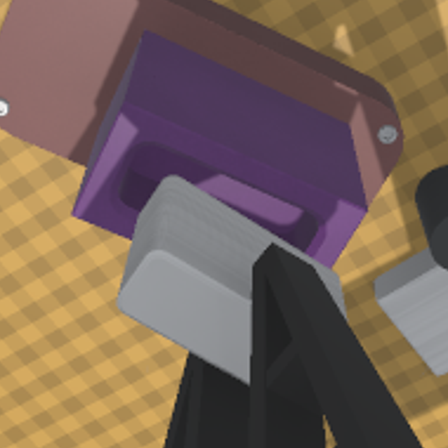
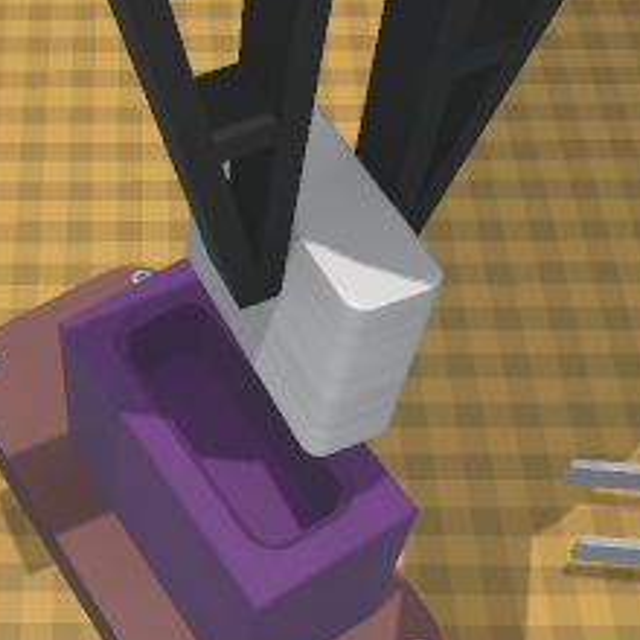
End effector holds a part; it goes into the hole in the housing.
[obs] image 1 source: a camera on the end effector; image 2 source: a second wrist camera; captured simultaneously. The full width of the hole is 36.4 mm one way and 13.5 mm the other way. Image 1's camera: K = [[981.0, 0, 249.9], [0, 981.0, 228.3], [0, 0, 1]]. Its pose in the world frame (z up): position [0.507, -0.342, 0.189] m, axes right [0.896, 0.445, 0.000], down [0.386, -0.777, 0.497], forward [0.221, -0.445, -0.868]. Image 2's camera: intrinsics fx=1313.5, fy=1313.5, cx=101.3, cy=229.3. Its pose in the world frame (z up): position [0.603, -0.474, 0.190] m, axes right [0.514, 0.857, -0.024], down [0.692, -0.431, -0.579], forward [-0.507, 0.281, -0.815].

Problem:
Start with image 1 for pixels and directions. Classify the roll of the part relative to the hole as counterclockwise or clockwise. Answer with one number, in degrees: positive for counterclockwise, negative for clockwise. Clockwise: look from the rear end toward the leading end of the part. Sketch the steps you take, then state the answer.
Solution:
Across its leading end, its midline runs from [155, 198] to [321, 299]
Matched to the hole, that would run from [149, 209] to [328, 289]
So it's rolled about 8° clockwise
=> -8
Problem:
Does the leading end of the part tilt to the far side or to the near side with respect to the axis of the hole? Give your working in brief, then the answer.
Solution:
Leading end at [240, 249]
20 mm back along its center line: [239, 309]
If it were straight, that would be at [239, 320]
The difference has a component of 11.4 px to the near side
At about 5.7 px/mm, that's 11.4 / 5.7 = 2.0 mm
Its rear end leans asin(2.0 / 20) = 6° that way, so its leading end points to the far side
=> far side
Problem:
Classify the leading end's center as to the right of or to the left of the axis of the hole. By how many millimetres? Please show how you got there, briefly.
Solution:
Leading end at [240, 249], hole at [219, 214]
Gap along the axis ≈ 18.2 mm
Pushed straight in, it lands at [241, 197]
Its miss has a component of 21.4 px right
Scale that way ≈ 5.56 px/mm
Offset = 21.4 / 5.56 = 3.8 mm
=> 3.8 mm right
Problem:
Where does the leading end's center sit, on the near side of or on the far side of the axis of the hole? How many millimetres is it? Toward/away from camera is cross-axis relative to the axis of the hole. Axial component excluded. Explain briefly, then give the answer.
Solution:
Image 1: leading end at [240, 249], hole at [219, 214]
Image 2: leading end at [280, 335], hole at [229, 411]
Let g be the gap along the axis, d the offset away from image 1's camera, and s the offset to the right in image 1
s ≈ 3.8 mm
In image 1 it looks 5.6 mm out along the axis: 0.48 g + 0.87 d - 0.02 s = 5.6
In image 2 it looks 9.8 mm out along the axis: 0.47 g - 0.8 d - 0.39 s = 9.8
Solving: g = 18.1 mm, d = -3.5 mm
=> 3.5 mm to the near side
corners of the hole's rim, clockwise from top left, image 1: [141, 142], [325, 223], [291, 279], [111, 203]
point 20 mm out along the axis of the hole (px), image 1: [215, 273]
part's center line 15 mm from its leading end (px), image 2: [298, 257]
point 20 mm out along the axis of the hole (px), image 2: [238, 333]
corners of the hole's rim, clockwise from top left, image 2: [114, 333], [196, 290], [354, 495], [267, 548]
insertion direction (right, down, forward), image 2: [0.02, 0.58, 0.81]
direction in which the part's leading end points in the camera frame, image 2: [-0.03, 0.64, 0.76]
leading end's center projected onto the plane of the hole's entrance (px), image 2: [268, 405]
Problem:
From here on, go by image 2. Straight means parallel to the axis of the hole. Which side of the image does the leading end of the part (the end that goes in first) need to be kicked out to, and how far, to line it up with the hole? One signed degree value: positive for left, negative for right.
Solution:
-2°
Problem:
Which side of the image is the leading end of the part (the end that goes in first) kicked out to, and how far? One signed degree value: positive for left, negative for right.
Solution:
2°
